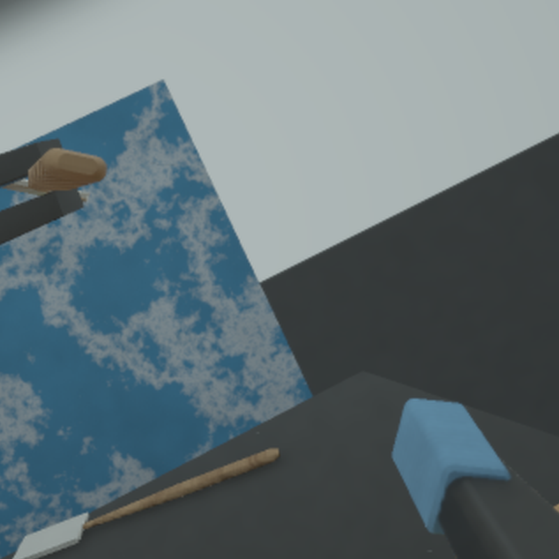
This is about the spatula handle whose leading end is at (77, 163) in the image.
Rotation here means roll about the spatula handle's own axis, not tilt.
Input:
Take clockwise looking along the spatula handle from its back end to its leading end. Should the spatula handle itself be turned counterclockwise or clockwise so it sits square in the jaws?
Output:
clockwise
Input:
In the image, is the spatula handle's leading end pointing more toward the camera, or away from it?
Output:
toward
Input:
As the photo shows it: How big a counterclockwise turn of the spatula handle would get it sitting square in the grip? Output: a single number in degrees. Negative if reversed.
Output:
32
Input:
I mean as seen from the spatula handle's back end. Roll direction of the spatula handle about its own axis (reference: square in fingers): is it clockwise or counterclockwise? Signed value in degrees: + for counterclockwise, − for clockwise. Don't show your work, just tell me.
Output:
32
